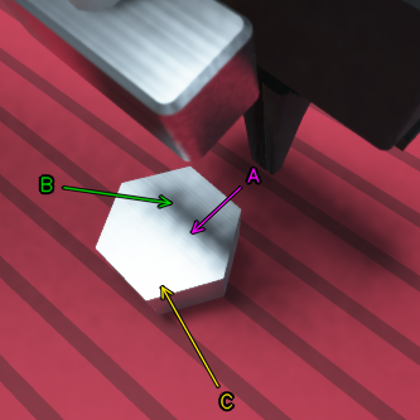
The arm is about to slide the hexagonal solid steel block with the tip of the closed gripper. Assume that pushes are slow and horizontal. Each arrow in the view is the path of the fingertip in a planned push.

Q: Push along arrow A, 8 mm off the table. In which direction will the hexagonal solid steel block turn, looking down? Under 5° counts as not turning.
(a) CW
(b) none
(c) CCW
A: b
